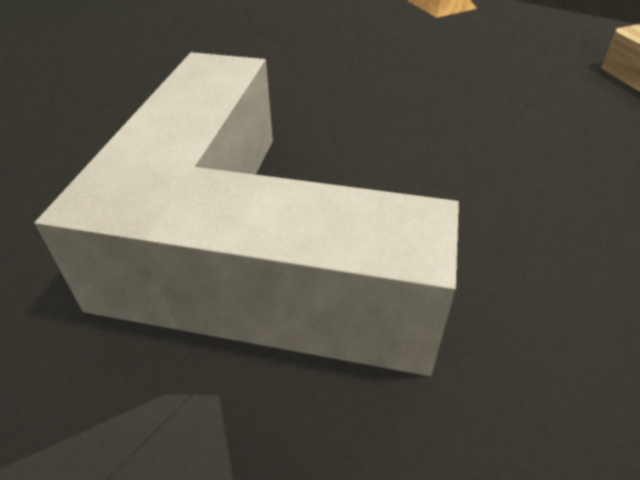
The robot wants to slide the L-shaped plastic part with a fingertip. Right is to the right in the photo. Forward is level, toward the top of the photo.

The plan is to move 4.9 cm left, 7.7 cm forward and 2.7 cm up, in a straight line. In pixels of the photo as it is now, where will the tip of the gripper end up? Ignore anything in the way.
(51, 102)

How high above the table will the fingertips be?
3.8 cm

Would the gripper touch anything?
Yes

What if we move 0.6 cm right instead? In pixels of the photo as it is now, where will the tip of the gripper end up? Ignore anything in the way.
(221, 403)
